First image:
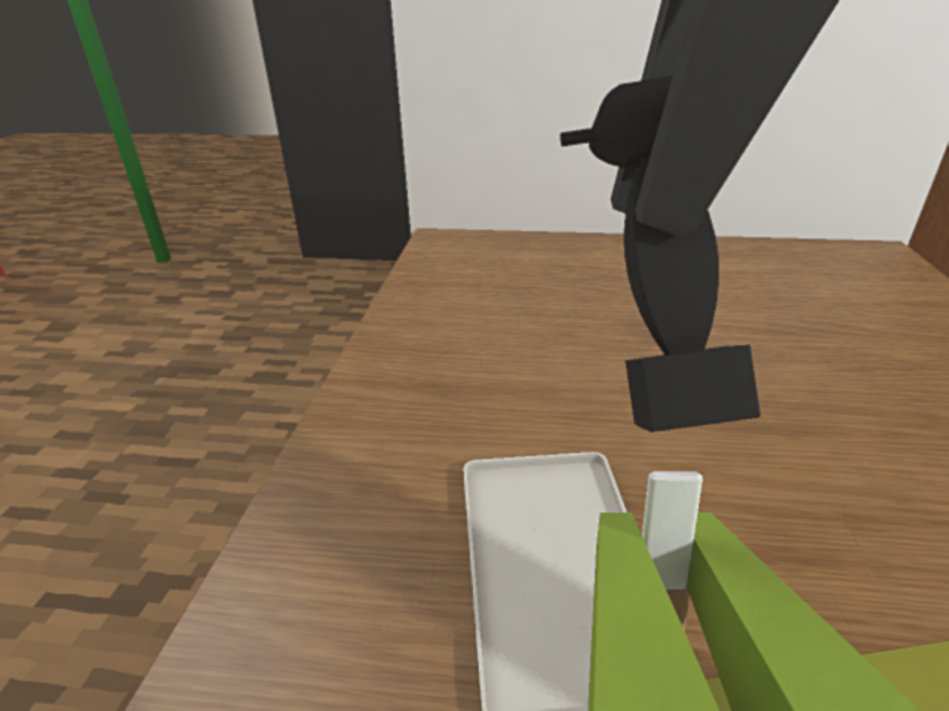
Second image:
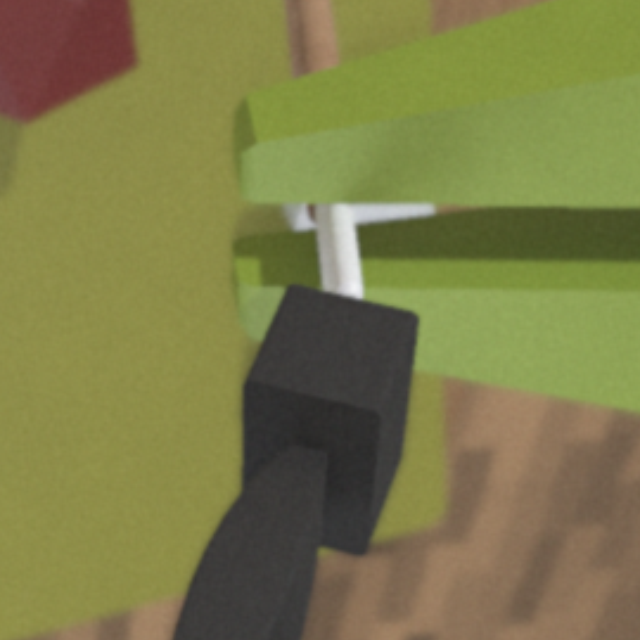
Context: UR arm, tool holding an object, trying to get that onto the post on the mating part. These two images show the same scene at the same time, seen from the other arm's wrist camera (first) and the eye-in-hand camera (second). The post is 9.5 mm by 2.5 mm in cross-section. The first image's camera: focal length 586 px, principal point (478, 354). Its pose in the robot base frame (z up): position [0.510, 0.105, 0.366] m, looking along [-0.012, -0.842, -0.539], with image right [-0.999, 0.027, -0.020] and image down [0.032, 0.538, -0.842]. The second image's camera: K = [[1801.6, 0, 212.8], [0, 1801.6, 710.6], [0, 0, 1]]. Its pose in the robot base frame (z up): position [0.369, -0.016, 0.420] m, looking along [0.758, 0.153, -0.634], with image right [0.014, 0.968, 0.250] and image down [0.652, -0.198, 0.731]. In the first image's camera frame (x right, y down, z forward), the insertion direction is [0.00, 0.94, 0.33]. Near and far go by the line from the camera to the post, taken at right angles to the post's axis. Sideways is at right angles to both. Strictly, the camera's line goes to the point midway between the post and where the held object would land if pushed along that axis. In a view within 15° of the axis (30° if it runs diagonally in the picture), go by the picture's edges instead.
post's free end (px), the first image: (675, 473)
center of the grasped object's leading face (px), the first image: (694, 421)
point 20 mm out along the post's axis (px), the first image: (689, 369)
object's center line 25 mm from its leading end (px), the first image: (673, 281)
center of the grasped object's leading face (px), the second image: (347, 374)
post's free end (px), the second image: (347, 329)
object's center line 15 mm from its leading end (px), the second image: (297, 496)
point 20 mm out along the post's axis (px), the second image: (364, 468)
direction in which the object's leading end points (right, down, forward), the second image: [0.32, -0.79, 0.53]
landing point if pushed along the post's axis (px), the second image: (339, 308)
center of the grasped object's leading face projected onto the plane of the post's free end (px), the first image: (687, 471)

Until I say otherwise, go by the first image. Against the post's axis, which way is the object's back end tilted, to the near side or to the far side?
far side

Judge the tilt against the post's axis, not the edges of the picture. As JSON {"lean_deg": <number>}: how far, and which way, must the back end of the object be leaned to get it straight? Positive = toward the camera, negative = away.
{"lean_deg": 16.2}

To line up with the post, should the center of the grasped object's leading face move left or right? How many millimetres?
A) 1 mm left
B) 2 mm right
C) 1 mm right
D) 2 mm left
D

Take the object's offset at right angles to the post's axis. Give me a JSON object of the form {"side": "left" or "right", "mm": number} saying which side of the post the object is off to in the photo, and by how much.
{"side": "right", "mm": 2}

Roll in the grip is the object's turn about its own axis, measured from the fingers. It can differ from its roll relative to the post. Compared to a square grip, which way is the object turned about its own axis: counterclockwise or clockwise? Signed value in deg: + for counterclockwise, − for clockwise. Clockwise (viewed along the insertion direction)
1.5

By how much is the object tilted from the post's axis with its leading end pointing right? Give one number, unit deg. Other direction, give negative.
14.9

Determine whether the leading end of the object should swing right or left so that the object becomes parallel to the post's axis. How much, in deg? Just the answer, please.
14.9 degrees left

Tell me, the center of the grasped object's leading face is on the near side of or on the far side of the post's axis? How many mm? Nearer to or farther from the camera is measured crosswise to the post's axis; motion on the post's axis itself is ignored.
2 mm to the far side

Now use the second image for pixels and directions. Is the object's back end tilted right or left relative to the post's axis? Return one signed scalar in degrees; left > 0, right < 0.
21.3

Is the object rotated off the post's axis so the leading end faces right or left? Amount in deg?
21.3 degrees right

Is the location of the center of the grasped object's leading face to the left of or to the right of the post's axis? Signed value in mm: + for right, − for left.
0
